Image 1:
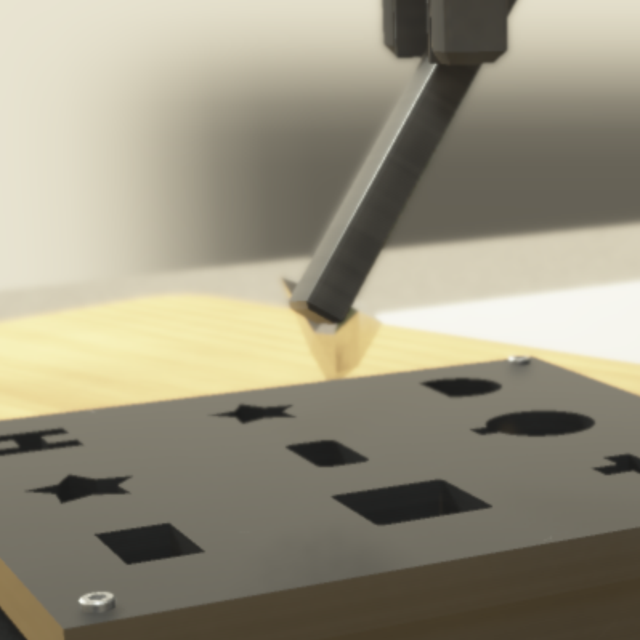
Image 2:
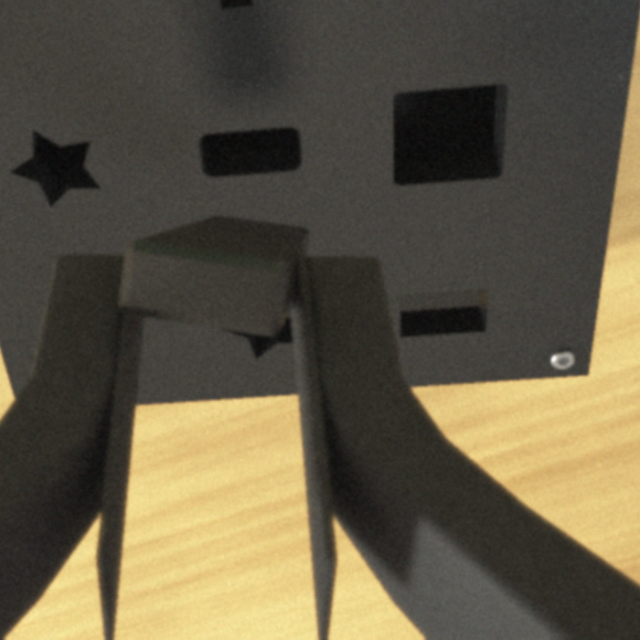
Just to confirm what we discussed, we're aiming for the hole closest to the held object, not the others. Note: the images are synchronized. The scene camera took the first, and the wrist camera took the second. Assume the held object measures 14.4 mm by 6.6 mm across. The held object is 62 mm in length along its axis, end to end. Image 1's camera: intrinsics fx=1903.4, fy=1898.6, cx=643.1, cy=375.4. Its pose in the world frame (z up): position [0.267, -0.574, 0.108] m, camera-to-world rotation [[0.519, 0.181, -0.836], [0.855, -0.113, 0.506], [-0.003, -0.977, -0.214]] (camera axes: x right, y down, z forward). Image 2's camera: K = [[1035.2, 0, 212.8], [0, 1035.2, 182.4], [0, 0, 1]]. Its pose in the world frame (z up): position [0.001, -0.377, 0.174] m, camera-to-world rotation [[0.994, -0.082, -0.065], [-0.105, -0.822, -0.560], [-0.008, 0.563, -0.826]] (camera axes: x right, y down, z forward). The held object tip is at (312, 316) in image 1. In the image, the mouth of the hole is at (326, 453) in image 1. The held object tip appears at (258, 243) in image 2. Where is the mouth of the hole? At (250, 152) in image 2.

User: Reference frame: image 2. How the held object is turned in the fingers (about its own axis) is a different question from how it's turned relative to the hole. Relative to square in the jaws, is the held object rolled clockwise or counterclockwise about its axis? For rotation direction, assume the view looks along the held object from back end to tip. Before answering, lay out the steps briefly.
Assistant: Across its tip, its midline runs from (215, 237) to (301, 249)
Square in the fingers, that would run from (215, 242) to (301, 243)
So it's rolled about 7° clockwise
Answer: clockwise

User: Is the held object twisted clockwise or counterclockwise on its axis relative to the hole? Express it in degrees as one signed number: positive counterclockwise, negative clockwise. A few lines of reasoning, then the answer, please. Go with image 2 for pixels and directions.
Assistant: Across its tip, its midline runs from (215, 237) to (301, 249)
Matched to the hole, that would run from (215, 245) to (301, 240)
So it's rolled about 11° clockwise
Answer: -11

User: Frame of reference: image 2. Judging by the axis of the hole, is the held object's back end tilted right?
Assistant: no

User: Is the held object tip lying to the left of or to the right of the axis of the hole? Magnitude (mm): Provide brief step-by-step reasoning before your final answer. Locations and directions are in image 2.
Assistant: Tip at (258, 243), hole at (250, 152)
Gap along the axis ≈ 21.9 mm
Pushed straight in, it lands at (254, 160)
Its miss has a component of 3.4 px right
Scale that way ≈ 6.18 px/mm
Offset = 3.4 / 6.18 = 0.6 mm
Answer: right, 0.6 mm

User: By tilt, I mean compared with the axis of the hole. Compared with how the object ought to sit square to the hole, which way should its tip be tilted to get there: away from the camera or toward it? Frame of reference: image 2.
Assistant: Toward it

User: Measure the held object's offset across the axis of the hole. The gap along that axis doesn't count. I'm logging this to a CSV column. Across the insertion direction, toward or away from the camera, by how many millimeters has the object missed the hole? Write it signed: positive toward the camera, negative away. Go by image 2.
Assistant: -1.6

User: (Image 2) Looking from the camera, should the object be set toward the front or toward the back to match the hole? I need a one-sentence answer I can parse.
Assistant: It should be set toward the front.
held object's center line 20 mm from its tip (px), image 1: (374, 203)
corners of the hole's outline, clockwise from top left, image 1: (281, 445), (332, 438), (373, 461), (320, 468)
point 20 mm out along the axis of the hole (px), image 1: (321, 327)
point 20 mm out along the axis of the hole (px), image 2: (253, 226)
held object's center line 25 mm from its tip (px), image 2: (242, 256)
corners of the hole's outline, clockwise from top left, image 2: (197, 134), (300, 125), (302, 170), (203, 178)
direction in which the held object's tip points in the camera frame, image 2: [0.12, -0.01, 0.99]
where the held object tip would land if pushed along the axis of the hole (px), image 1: (318, 455)

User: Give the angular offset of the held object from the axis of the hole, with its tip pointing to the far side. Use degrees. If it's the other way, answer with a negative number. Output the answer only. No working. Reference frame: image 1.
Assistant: -17
